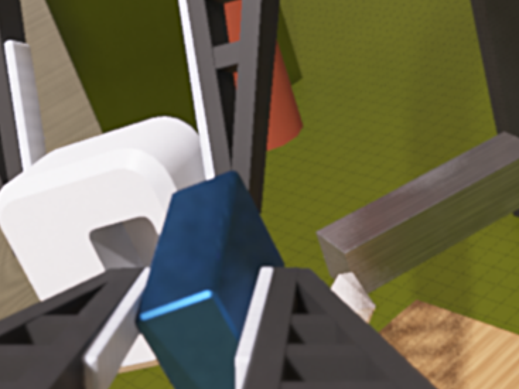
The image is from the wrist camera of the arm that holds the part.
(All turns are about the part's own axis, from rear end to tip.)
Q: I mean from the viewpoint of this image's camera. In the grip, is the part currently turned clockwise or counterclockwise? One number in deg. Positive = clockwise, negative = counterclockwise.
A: -22

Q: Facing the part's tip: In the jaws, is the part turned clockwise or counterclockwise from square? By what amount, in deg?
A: 22 degrees clockwise

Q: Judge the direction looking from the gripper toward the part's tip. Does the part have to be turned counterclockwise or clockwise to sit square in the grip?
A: Clockwise
